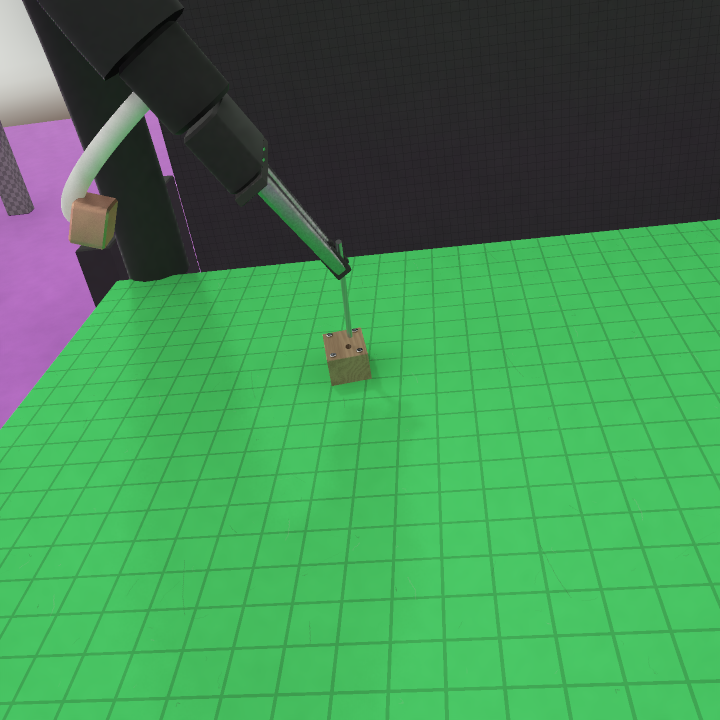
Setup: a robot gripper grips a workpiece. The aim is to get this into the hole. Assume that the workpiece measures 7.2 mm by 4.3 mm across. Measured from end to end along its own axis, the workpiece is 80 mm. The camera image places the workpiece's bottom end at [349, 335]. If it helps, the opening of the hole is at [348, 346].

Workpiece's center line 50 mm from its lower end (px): [342, 278]
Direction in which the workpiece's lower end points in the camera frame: [0.08, 0.81, 0.59]
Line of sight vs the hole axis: 60.1°
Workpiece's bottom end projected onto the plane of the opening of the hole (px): [351, 344]
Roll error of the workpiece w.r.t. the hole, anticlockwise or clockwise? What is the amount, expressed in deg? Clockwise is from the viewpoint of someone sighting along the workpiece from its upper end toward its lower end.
Unclear from this view: somewhere between 6.0° clockwise and 44.0° anticlockwise. I'd look again from closer, or from another side.
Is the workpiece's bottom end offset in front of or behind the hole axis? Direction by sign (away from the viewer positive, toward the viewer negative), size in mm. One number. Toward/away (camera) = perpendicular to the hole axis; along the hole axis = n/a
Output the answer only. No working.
2
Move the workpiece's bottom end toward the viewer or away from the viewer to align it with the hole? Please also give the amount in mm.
Toward, 2 mm
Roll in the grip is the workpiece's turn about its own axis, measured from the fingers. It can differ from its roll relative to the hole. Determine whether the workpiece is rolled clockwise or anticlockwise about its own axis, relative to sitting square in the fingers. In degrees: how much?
Unclear from this view: probably between 43.0° clockwise and 7.0° anticlockwise. A closer look or another angle would help.
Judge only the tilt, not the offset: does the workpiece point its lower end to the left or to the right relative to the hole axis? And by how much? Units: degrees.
Left, 2.4°
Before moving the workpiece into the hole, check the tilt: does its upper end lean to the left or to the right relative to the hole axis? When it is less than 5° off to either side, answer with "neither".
neither
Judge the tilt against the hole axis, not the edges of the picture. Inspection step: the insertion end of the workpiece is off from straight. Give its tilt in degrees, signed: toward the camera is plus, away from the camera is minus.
-4.4°
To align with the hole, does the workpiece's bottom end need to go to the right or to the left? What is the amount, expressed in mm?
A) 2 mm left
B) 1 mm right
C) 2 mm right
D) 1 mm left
A
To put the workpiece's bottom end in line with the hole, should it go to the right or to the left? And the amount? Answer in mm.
Left, 2 mm
